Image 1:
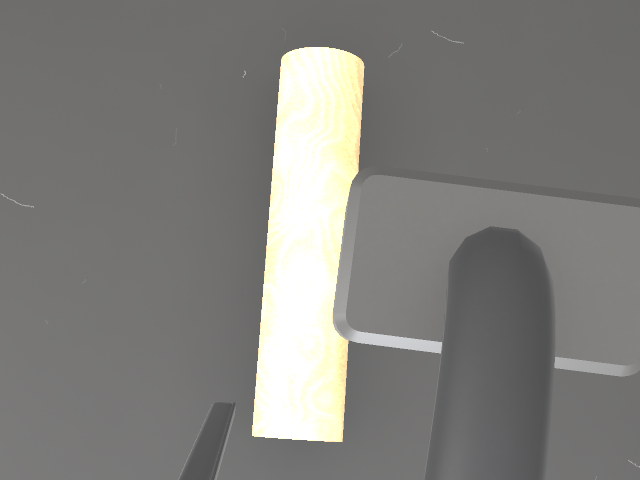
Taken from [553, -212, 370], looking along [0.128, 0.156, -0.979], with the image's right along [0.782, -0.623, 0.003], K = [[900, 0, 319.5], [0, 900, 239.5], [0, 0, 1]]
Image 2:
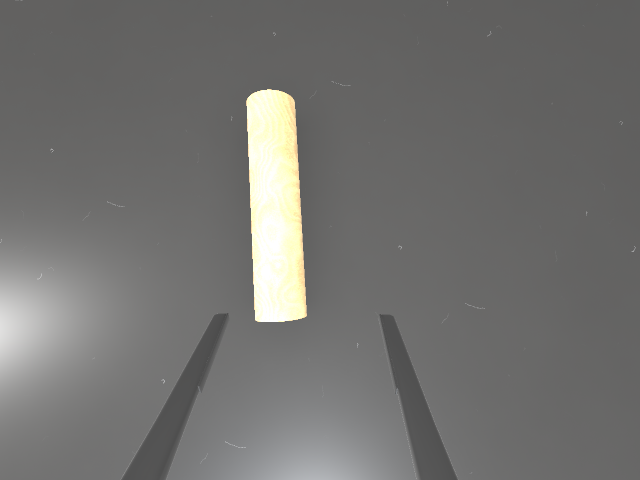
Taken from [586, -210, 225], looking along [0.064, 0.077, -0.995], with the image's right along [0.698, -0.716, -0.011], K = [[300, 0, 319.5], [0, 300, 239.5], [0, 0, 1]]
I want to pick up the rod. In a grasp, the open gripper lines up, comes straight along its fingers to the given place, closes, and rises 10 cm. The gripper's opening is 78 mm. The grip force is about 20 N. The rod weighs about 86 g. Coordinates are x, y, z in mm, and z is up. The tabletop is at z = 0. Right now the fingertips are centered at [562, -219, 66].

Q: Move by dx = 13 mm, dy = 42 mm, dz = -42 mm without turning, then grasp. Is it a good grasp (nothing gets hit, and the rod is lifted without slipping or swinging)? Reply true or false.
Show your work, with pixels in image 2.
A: Open fingertips: [218, 247] and [334, 248]
Their height above the table: 23 mm
Way in: clear.
The fingers overlap it by 15 mm from their tips.
Width at the pads: 32 mm
Once gripped, the pads press on it about 15° from head-on.
Weight: about 86 g
Center of mass: [276, 206]
The pads can hold that.
Answer: true
